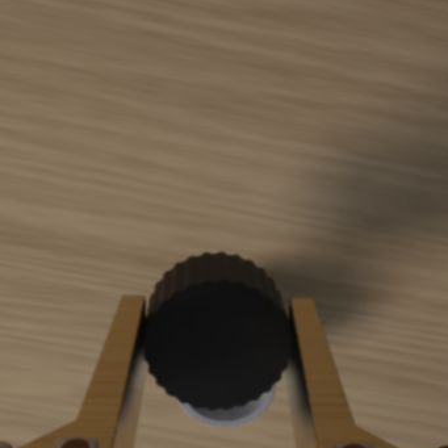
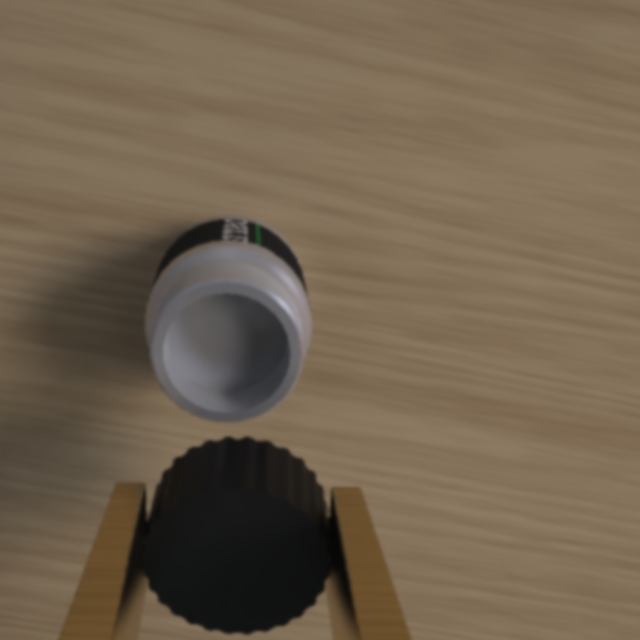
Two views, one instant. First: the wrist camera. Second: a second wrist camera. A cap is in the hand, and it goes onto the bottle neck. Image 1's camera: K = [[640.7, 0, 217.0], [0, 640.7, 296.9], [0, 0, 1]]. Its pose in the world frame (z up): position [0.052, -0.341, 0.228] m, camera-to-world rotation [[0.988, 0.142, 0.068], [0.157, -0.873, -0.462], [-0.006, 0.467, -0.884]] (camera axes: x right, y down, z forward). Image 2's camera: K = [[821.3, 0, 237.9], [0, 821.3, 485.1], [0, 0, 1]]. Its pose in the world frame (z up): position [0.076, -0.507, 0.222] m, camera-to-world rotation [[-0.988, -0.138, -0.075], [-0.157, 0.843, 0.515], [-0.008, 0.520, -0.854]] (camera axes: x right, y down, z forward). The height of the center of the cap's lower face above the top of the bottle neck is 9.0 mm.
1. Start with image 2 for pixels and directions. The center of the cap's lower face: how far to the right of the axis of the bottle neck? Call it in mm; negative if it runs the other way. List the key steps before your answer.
Leading end at (239, 511), bottle neck at (226, 355)
Gap along the axis ≈ 9.0 mm
Pushed straight on, it lands at (240, 487)
Its miss has a component of 16.9 px to the right
Scale that way ≈ 5.06 px/mm
Offset = 16.9 / 5.06 = 3.3 mm
=> 3.3
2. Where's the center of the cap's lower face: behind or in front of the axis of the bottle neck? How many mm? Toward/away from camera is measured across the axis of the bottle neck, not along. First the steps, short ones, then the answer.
Image 2: leading end at (239, 511), bottle neck at (226, 355)
Image 1: leading end at (215, 315), bottle neck at (224, 388)
Let g be the gap along the axis, d the offset away from image 2's camera, and s the offset to the right in image 2
s ≈ 3.3 mm
In image 2 it looks 30.2 mm out along the axis: 0.38 g + 0.92 d - 0.03 s = 30.2
In image 1 it looks -18.3 mm out along the axis: 0.59 g - 0.81 d - 0.03 s = -18.3
Solving: g = 9.2 mm, d = 29.1 mm
=> 29.1 mm behind
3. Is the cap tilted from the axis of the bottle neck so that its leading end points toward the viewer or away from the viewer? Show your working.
Leading end at (239, 511)
10 mm back along its center line: (237, 542)
If it were straight, that would be at (239, 540)
The difference has a component of 2.1 px away from the viewer
At about 4.38 px/mm, that's 2.1 / 4.38 = 0.5 mm
Its rear end leans asin(0.5 / 10) = 3° that way, so its leading end points toward the viewer
=> Toward
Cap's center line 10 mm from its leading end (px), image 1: (216, 334)
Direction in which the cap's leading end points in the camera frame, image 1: [-0.04, -0.43, 0.90]
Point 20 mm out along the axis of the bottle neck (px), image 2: (224, 401)
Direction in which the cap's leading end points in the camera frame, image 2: [0.05, -0.56, 0.83]
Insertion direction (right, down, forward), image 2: [0.01, -0.52, 0.85]
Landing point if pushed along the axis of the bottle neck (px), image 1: (215, 298)
